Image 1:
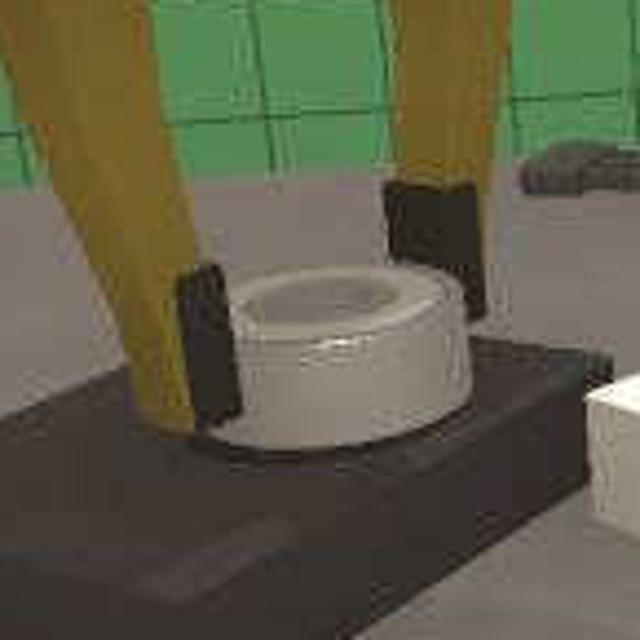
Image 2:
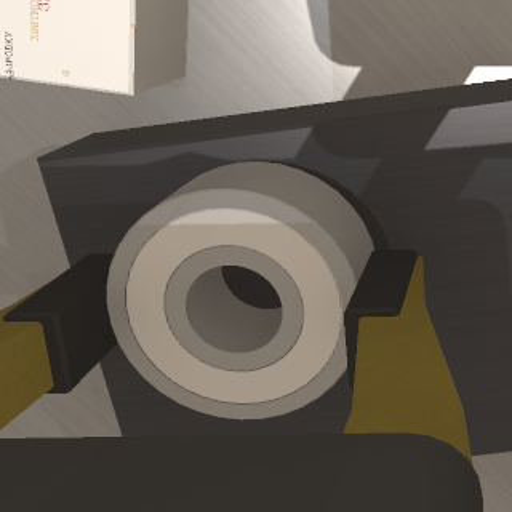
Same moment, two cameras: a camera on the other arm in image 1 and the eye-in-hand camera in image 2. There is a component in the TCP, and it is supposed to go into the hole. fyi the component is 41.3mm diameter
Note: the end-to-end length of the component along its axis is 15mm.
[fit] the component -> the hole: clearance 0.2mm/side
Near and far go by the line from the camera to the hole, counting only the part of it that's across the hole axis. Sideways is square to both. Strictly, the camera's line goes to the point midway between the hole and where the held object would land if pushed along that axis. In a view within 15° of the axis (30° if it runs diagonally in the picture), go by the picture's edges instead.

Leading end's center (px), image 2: (264, 270)
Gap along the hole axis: 2 mm
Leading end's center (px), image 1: (332, 396)
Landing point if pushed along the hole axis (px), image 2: (267, 265)
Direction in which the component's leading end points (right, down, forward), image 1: [0.06, 0.92, 0.38]
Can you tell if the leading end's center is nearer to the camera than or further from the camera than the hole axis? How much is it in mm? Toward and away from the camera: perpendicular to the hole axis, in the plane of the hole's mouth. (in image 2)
0 mm
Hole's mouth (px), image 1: (317, 409)
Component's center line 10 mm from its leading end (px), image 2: (244, 296)
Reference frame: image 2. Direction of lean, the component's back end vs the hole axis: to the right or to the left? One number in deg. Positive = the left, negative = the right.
0.0
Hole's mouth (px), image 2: (277, 274)
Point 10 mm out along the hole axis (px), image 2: (259, 299)
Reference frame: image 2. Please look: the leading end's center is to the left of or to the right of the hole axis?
Left
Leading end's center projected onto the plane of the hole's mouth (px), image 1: (333, 408)
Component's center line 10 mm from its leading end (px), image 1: (324, 332)
